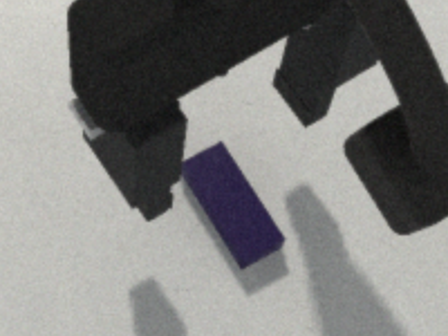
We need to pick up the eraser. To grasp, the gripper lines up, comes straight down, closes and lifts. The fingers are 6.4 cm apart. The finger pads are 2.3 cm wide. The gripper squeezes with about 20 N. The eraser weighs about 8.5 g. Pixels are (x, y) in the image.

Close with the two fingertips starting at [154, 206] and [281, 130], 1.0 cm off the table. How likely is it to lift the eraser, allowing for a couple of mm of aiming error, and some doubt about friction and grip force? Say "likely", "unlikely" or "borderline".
borderline
